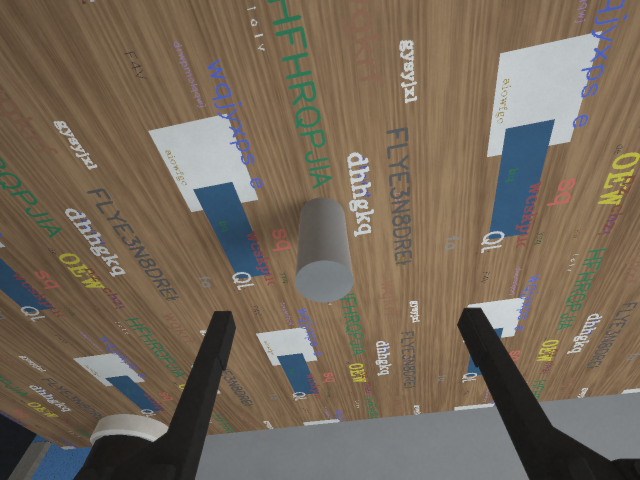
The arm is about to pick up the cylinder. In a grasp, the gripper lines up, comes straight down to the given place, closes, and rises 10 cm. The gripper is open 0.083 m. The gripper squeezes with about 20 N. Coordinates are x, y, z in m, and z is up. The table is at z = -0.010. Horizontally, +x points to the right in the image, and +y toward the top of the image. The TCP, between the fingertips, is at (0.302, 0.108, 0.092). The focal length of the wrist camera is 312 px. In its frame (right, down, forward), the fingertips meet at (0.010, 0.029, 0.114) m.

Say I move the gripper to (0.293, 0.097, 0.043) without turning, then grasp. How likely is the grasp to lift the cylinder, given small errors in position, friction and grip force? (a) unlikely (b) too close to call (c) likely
b

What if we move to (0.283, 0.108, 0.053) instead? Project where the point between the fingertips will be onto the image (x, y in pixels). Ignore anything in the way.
(299, 251)

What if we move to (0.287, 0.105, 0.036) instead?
(308, 236)
